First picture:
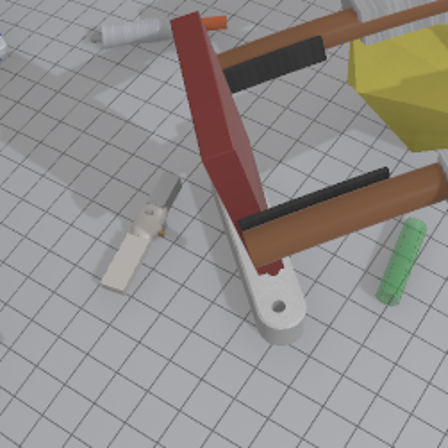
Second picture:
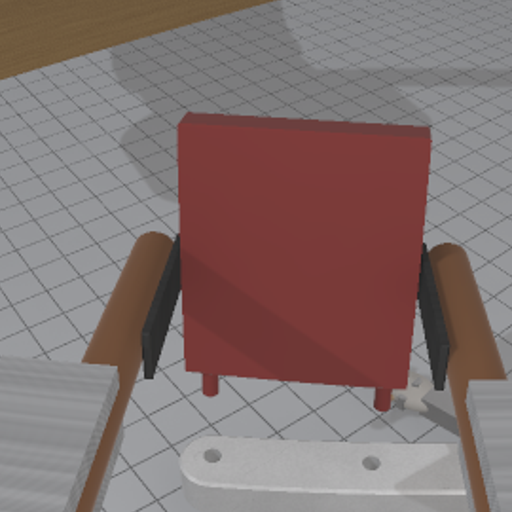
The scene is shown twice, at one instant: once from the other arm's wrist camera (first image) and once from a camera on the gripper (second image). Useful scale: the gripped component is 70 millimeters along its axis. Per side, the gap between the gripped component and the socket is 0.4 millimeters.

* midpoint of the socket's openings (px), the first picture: [261, 257]
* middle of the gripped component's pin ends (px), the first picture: [259, 217]
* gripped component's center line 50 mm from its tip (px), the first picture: [220, 125]
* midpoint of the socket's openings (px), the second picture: [291, 460]
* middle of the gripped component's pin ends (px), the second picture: [295, 402]
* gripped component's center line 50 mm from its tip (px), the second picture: [301, 214]
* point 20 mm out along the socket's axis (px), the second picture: [293, 412]
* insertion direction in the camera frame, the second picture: [-0.03, 0.87, 0.50]
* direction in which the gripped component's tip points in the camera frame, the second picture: [-0.03, 0.95, 0.31]
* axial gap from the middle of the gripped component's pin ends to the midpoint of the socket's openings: 24 mm
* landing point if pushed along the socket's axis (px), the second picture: [293, 460]
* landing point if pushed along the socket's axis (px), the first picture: [261, 256]

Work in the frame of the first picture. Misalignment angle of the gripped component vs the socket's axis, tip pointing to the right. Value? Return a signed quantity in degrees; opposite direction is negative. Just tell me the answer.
11

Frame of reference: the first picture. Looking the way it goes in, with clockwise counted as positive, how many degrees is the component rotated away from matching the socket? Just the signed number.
+4

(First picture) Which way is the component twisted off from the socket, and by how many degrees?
Clockwise, 4°

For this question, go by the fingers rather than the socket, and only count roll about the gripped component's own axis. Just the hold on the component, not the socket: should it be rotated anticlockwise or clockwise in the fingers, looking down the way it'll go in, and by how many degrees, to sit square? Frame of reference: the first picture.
Anticlockwise, 4°

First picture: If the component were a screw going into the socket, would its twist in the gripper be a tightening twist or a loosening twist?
It would be a tightening twist of 4 degrees.
